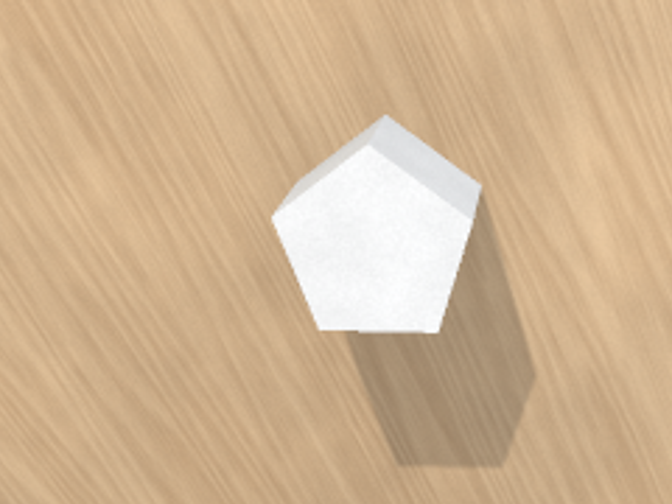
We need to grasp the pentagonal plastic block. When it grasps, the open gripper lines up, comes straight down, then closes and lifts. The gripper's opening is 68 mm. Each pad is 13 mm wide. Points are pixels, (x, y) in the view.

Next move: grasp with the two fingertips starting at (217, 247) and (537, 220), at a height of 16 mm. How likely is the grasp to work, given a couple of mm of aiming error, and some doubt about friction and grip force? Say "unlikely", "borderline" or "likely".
likely
